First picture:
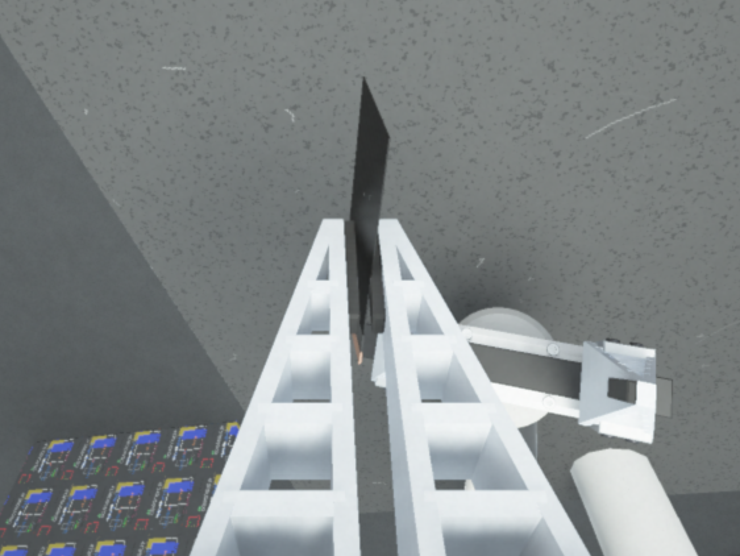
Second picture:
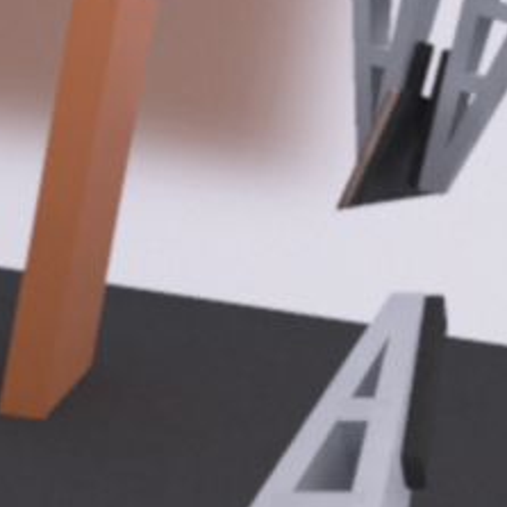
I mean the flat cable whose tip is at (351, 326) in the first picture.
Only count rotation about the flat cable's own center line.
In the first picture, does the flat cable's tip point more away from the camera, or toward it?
Away

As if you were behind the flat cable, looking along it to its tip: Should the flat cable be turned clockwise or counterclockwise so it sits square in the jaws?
Clockwise
